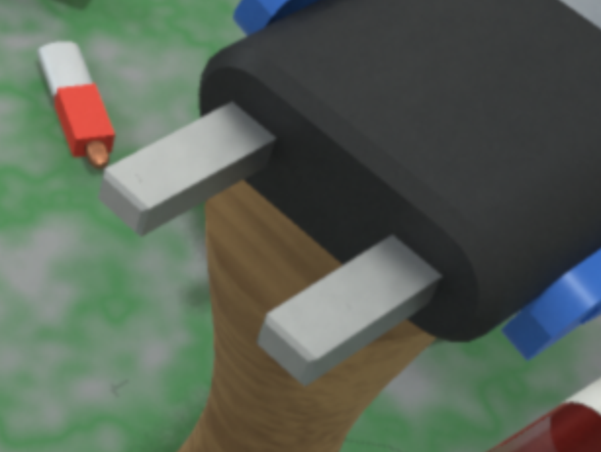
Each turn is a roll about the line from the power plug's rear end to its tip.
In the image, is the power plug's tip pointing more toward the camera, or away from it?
Toward
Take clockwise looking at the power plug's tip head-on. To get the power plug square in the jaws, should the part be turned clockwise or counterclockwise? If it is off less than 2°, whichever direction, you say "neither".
Clockwise
